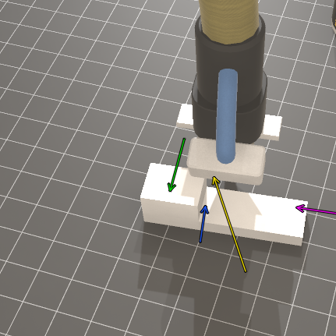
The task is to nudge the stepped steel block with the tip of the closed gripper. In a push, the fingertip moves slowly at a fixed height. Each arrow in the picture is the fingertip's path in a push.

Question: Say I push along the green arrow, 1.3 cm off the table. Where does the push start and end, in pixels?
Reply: From (184, 138) to (170, 190)

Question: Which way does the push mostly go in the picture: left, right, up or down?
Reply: down

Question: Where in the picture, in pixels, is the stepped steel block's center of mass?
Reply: (206, 204)

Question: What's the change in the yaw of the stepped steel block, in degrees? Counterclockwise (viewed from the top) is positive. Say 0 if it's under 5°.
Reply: 11
